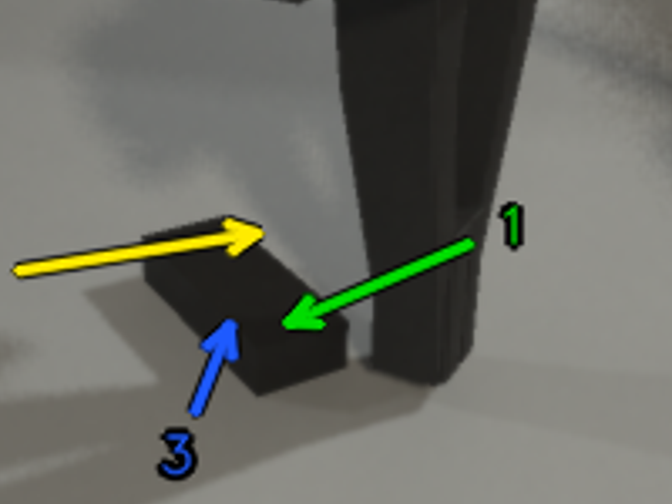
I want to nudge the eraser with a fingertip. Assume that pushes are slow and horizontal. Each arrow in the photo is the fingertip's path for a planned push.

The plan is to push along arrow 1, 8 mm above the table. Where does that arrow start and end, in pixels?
From [469, 244] to [289, 322]

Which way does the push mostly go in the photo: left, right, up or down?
left

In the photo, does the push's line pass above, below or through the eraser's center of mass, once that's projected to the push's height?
Below it

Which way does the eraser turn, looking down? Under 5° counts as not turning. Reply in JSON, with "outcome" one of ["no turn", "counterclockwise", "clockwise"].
{"outcome": "clockwise"}
